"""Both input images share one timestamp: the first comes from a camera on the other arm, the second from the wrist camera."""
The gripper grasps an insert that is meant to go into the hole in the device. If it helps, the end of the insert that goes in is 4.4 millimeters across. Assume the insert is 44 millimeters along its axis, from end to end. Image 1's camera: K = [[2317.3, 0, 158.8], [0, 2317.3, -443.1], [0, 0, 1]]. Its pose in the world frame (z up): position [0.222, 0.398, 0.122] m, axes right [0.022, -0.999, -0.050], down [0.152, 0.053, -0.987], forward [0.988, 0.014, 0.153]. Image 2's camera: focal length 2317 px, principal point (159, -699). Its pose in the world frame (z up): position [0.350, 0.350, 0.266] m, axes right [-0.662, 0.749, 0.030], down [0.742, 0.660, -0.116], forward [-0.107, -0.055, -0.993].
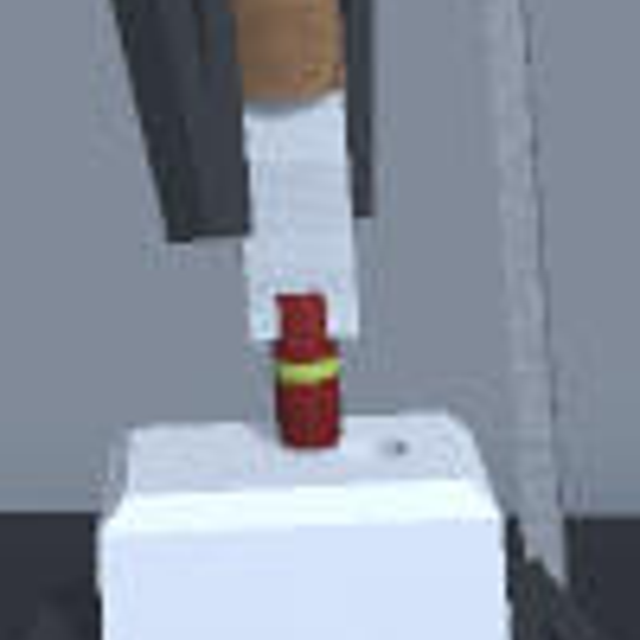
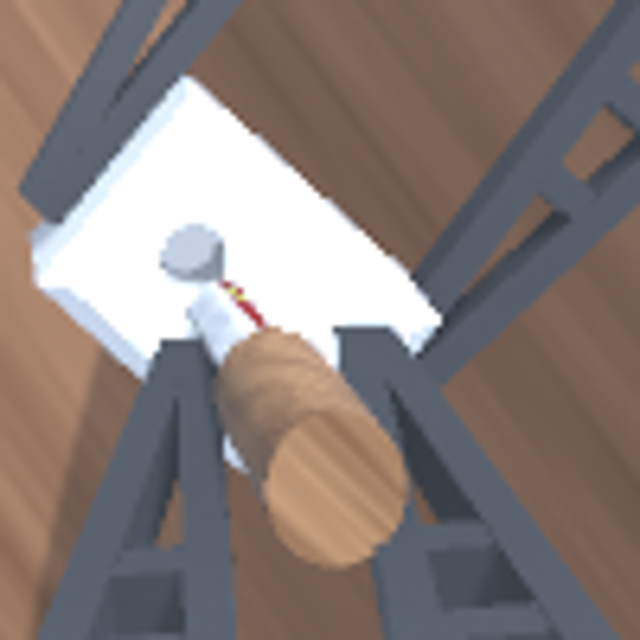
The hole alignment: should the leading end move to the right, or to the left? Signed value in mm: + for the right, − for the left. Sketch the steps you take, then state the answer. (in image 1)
Leading end at (311, 441), hole at (369, 449)
Gap along the axis ≈ 0.3 mm
Pushed straight in, it lands at (311, 446)
Its miss has a component of 58.0 px to the left
Scale that way ≈ 15.11 px/mm
Offset = 58.0 / 15.11 = 3.8 mm
Answer: 3.8
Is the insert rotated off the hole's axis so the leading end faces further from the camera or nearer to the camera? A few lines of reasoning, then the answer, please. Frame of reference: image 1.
If it were straight, the insert would be seen about 73° from end-on
It's seen about 71° from end-on
Its tail end leans 73 - 71 = 2° nearer to the camera, so its leading end points further from the camera
Answer: further
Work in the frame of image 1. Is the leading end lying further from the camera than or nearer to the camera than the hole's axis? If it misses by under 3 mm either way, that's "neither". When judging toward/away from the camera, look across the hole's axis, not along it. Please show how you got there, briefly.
Image 1: leading end at (311, 441), hole at (369, 449)
Image 2: leading end at (220, 309), hole at (193, 258)
Let g be the gap along the axis, d the offset away from image 1's camera, and s the offset to the right in image 1
s ≈ -3.8 mm
In image 1 it looks 0.6 mm out along the axis: 0.96 g + 0.29 d = 0.6
In image 2 it looks 0.3 mm across the axis (right is positive): -0.93 d - 0.38 s = 0.3
Solving: g = 0.3 mm, d = 1.2 mm
Answer: neither
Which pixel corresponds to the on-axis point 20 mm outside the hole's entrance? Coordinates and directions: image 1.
(351, 142)
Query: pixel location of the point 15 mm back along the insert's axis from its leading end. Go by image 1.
(295, 215)
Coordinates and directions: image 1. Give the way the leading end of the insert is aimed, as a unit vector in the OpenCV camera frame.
[0.07, 1.00, -0.03]
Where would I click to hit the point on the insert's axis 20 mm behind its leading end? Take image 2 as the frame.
(265, 378)
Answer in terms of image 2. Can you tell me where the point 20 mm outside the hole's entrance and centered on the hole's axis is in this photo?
(223, 329)
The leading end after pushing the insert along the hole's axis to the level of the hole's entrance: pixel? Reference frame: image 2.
(219, 308)
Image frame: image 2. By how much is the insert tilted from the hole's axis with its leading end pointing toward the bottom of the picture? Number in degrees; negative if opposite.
1
